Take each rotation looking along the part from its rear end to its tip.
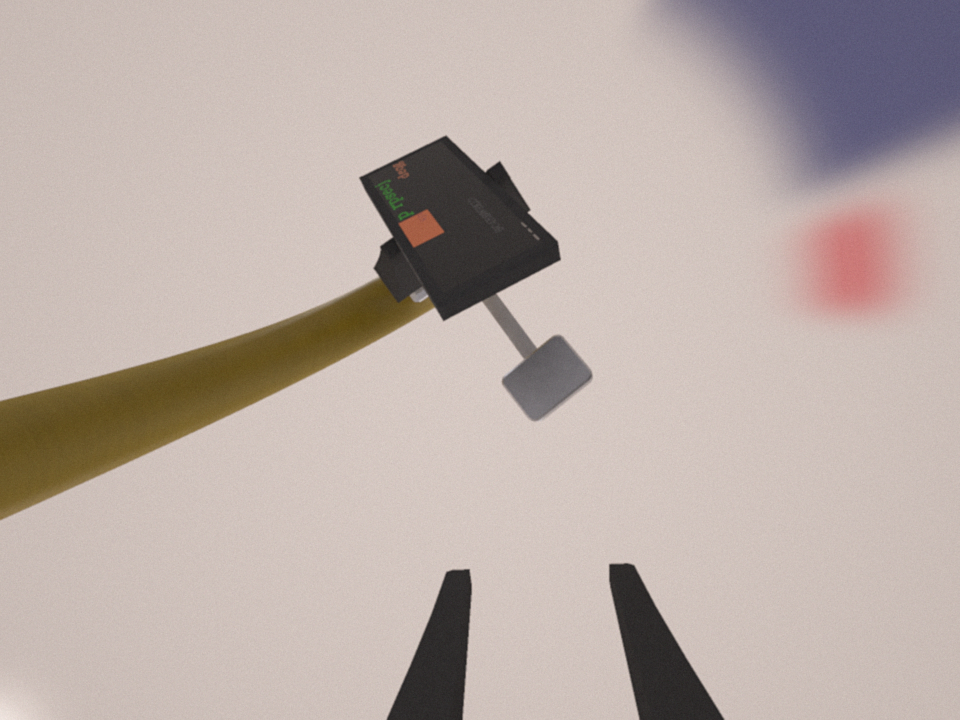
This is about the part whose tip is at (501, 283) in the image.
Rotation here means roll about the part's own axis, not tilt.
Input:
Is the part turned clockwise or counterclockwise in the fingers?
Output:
counterclockwise
